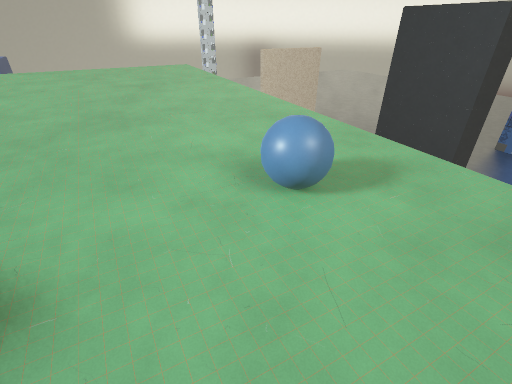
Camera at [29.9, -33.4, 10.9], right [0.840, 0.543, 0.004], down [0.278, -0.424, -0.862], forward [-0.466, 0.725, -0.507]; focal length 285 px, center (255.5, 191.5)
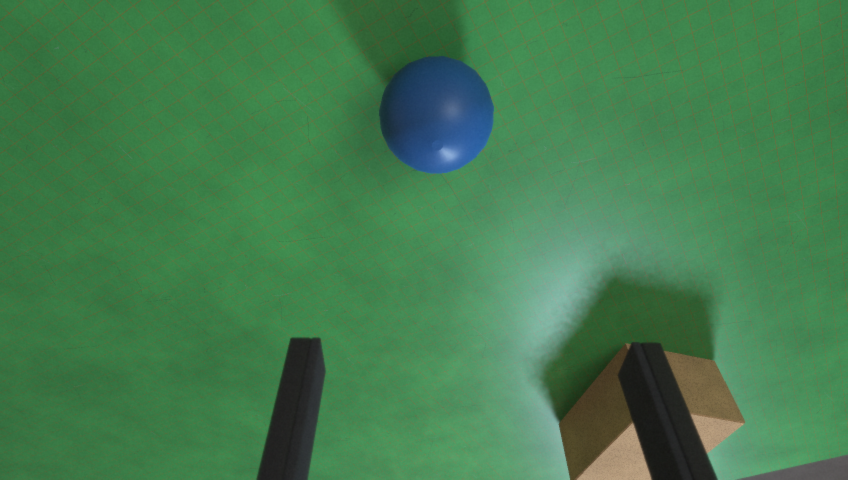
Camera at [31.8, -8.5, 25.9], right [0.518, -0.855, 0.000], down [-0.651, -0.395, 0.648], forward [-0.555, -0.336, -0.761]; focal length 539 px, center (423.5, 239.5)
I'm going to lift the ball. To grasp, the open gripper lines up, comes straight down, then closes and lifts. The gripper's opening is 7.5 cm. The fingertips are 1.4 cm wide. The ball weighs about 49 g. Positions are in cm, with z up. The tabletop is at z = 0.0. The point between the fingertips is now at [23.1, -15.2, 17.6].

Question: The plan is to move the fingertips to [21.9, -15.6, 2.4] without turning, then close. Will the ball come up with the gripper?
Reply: Yes.

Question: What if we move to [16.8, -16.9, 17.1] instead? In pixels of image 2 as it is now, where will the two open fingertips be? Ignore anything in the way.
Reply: [293, 461] and [519, 464]

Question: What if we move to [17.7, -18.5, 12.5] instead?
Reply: [362, 350] and [550, 353]

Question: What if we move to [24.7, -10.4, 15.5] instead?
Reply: [173, 177] and [496, 183]

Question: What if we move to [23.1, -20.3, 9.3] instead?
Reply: [470, 226] and [657, 229]

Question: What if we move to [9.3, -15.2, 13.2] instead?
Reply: [210, 439] and [376, 440]

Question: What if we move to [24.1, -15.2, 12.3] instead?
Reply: [360, 200] and [598, 204]

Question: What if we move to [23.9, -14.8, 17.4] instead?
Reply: [321, 325] and [632, 330]
